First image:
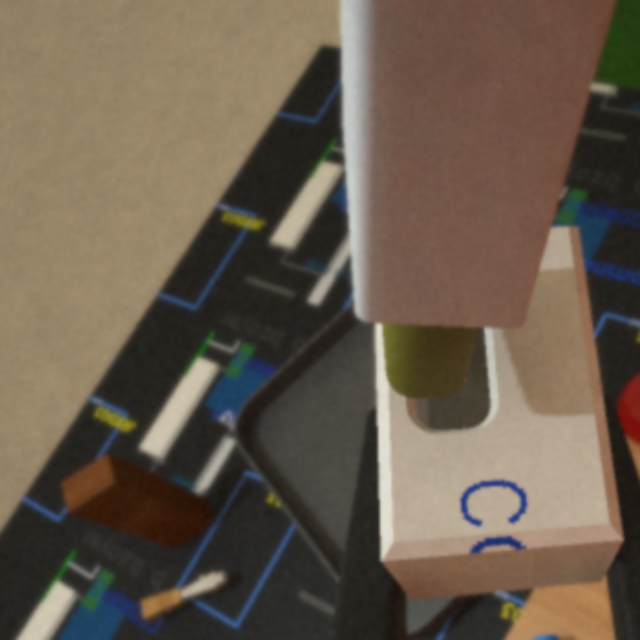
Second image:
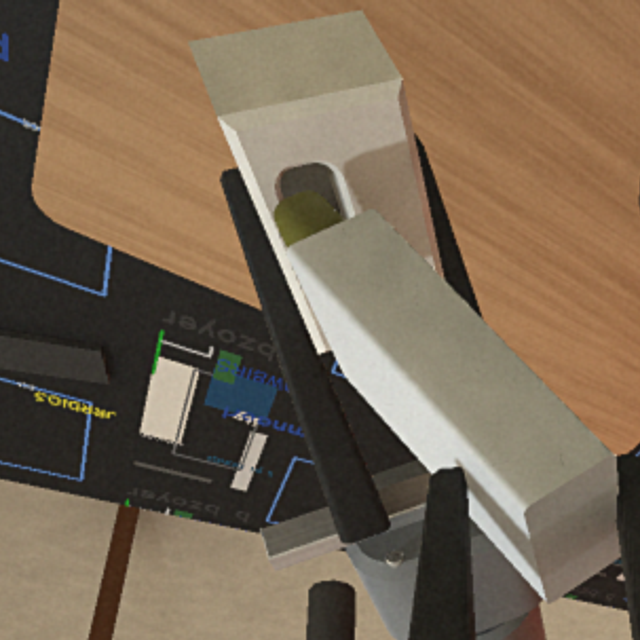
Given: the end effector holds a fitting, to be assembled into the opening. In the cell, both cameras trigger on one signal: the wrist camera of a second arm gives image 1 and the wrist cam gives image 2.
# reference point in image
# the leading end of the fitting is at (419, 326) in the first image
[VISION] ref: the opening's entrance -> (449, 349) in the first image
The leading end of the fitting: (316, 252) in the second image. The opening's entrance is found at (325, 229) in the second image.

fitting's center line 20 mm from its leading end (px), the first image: (434, 187)
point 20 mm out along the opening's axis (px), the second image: (357, 301)
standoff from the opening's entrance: 5.4 mm
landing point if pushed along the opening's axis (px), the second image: (308, 233)
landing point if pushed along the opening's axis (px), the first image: (426, 351)
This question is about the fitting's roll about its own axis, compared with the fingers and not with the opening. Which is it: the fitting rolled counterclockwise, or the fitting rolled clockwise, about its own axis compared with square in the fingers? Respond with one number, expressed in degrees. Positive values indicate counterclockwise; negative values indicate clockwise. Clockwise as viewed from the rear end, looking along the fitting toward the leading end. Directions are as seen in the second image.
+5.0
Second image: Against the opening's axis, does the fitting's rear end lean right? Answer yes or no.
yes
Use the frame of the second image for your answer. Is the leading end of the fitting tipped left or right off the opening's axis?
left
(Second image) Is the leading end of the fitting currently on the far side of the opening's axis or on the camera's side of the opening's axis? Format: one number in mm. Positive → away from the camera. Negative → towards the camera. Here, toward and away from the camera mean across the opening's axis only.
-0.1
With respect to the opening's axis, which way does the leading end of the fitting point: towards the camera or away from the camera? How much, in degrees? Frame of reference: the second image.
3.3° away
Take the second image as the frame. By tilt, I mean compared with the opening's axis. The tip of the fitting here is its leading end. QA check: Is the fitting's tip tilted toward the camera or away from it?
The tip is tilted 3.3° away from the camera.
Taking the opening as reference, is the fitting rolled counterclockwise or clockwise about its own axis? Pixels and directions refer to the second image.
counterclockwise
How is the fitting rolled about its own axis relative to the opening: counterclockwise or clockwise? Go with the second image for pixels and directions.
counterclockwise
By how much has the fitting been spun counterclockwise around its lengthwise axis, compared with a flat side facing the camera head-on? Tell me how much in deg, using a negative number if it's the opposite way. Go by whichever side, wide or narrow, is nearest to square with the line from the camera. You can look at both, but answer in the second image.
-18.9
